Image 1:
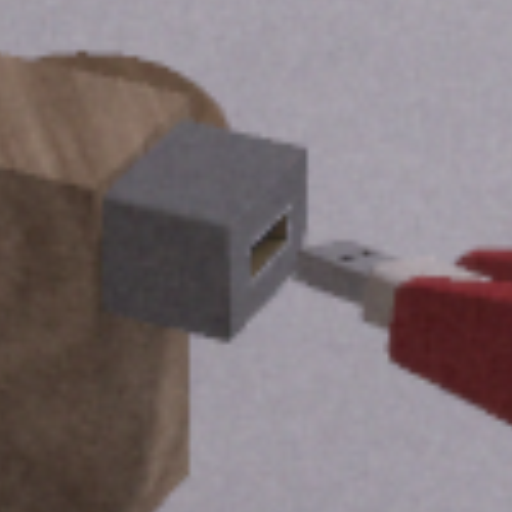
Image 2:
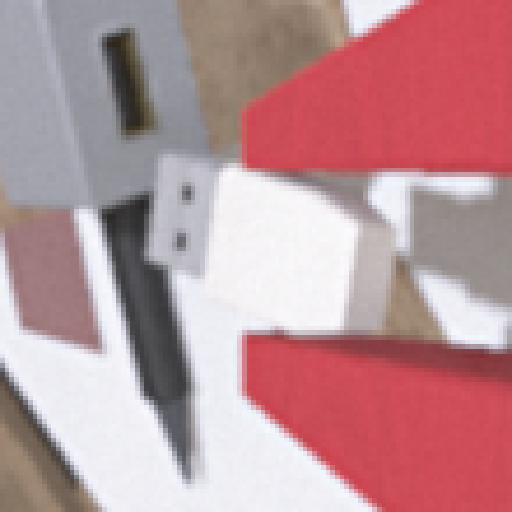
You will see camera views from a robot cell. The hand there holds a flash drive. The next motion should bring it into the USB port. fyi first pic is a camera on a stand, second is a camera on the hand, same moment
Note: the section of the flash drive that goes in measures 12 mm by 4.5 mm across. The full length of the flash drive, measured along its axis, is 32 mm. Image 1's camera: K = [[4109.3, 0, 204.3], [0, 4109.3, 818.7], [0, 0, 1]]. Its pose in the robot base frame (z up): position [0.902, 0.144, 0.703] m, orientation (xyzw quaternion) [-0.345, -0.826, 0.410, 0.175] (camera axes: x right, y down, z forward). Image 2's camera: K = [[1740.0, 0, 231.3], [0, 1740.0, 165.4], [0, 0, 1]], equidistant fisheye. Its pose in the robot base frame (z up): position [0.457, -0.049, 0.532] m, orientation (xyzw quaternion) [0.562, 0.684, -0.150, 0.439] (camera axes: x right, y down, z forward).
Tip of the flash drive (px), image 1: (319, 259)
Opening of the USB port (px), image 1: (268, 244)
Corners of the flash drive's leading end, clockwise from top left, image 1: (297, 247), (347, 238), (340, 270), (291, 280)
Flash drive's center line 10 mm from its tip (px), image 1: (380, 282)
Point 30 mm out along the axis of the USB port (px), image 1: (468, 292)
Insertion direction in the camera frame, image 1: [-0.90, -0.26, 0.34]
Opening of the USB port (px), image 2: (129, 82)
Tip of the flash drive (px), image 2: (168, 205)
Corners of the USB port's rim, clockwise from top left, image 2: (98, 36), (133, 25), (158, 128), (124, 140)
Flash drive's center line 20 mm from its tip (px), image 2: (289, 249)
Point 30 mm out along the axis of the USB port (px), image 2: (289, 74)
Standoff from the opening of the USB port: 13.0 mm
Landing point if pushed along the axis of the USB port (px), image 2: (104, 201)
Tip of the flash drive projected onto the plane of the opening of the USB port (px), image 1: (231, 238)

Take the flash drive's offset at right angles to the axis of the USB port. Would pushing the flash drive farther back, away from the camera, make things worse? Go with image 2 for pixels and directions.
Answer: No

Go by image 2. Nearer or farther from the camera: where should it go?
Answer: farther

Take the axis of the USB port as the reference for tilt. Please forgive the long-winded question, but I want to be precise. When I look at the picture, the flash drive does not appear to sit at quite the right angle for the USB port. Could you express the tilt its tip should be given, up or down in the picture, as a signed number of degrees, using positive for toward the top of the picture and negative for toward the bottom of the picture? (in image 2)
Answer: -11.4°

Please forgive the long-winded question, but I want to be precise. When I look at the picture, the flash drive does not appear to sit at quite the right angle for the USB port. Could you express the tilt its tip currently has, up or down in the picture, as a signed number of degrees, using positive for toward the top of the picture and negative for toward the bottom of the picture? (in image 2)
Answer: +11.4°

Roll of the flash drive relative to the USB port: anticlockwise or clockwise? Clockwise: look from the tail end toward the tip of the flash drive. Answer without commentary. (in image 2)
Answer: Clockwise

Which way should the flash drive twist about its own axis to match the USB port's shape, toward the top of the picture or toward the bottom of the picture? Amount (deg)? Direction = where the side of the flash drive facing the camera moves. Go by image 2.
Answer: Down, 17.3°

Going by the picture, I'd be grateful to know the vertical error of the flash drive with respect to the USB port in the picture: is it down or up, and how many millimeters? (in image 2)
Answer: Down, 13.8 mm

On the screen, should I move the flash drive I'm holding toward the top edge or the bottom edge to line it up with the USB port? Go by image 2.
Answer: top

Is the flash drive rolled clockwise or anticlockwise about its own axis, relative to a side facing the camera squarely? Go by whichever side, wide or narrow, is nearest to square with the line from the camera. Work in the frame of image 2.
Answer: Anticlockwise

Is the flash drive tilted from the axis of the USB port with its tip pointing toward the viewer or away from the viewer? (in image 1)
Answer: Away
